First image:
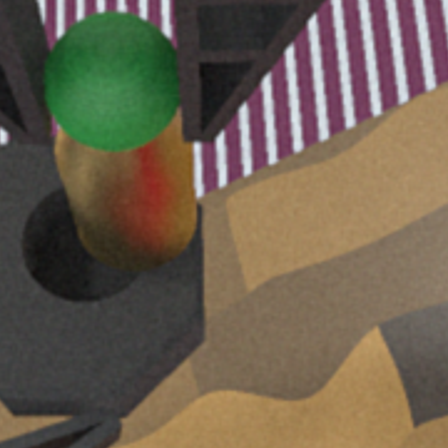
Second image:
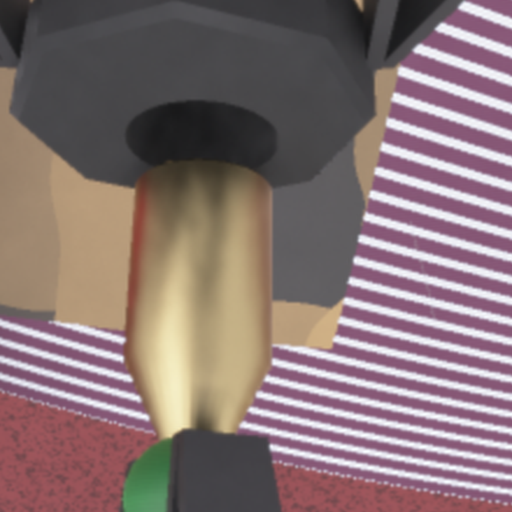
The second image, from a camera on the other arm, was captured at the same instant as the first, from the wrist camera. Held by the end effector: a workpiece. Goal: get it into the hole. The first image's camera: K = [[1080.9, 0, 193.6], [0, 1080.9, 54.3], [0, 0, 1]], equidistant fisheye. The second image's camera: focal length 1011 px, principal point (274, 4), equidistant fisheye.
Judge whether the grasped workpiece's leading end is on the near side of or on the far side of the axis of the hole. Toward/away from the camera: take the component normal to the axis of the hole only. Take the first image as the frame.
far side
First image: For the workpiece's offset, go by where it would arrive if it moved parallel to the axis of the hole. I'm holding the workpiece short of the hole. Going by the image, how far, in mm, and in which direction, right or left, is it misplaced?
9 mm, right
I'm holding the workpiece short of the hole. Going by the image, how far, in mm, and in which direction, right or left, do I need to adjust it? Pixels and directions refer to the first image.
9 mm, left
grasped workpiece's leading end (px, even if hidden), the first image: (136, 215)
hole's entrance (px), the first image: (85, 241)
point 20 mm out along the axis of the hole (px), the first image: (71, 193)
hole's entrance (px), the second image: (202, 141)
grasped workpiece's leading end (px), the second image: (203, 189)
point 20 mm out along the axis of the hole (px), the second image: (196, 274)
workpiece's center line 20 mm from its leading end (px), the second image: (198, 319)
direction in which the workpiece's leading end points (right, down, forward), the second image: [0.00, -0.79, 0.61]
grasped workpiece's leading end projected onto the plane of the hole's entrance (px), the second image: (204, 172)
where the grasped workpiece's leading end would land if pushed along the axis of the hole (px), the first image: (137, 221)
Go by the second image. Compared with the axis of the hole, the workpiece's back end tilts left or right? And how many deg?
0 deg
